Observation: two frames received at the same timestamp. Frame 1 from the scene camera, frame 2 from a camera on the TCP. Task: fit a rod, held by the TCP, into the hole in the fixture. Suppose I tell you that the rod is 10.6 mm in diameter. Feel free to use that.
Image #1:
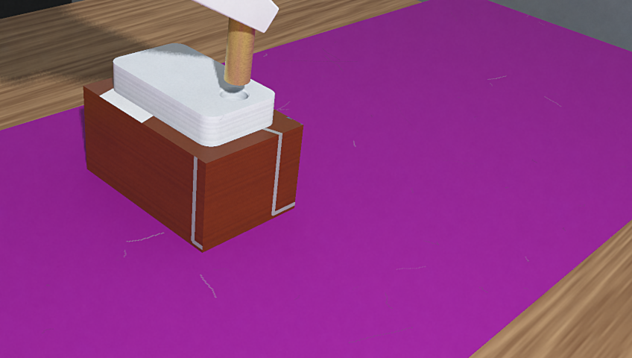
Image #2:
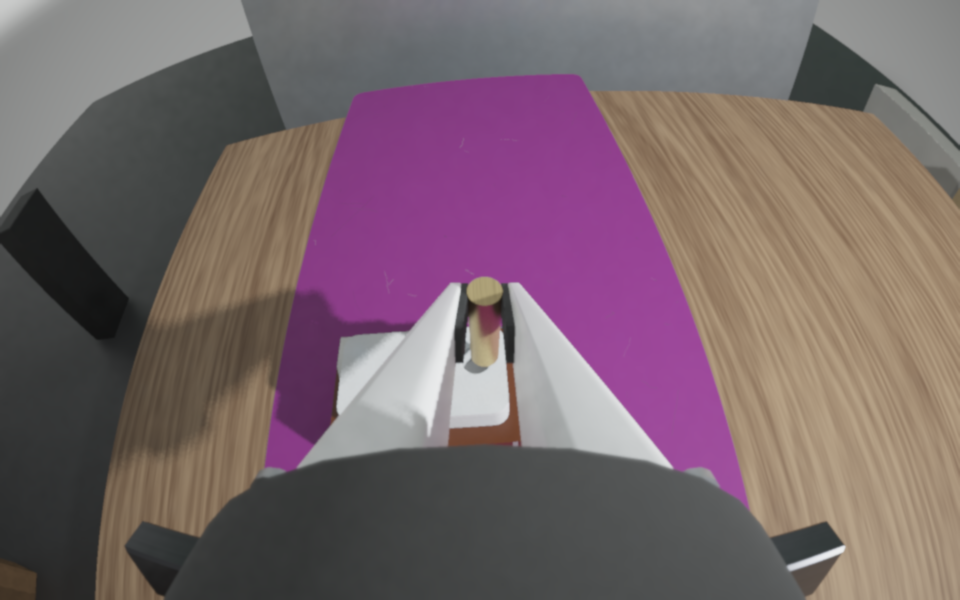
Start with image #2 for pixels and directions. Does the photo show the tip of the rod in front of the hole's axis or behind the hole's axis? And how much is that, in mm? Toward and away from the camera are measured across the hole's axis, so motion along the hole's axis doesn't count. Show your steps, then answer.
Image #2: tip at (484, 354), hole at (475, 359)
Image #1: tip at (237, 79), hole at (234, 93)
Let g be the gap along the axis, d the offset away from image #2's camera, and s the offset to the right in image #2
s ≈ 3.7 mm
In image #2 it looks 1.7 mm out along the axis: 0.48 g + 0.88 d - 0.02 s = 1.7
In image #1 it looks 5.9 mm out along the axis: 0.9 g + 0.32 d - 0.29 s = 5.9
Solving: g = 8.7 mm, d = -2.7 mm
=> 2.7 mm in front
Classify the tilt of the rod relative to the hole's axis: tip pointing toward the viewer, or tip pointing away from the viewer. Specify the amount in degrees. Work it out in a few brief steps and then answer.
Tip at (484, 354)
30 mm back along its center line: (484, 308)
If it were straight, that would be at (479, 308)
The difference has a component of 1.6 px toward the viewer
At about 2.59 px/mm, that's 1.6 / 2.59 = 0.6 mm
Its top leans asin(0.6 / 30) = 1° that way, so its tip points away from the viewer
=> 1° away
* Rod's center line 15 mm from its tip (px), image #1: (240, 45)
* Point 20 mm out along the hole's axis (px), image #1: (236, 48)
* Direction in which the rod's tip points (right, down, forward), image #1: [-0.13, 0.82, 0.56]
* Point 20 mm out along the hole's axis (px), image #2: (471, 333)
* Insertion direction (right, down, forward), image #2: [0.06, 0.58, 0.81]
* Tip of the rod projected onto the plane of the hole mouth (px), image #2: (485, 364)
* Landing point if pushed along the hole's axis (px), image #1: (235, 98)
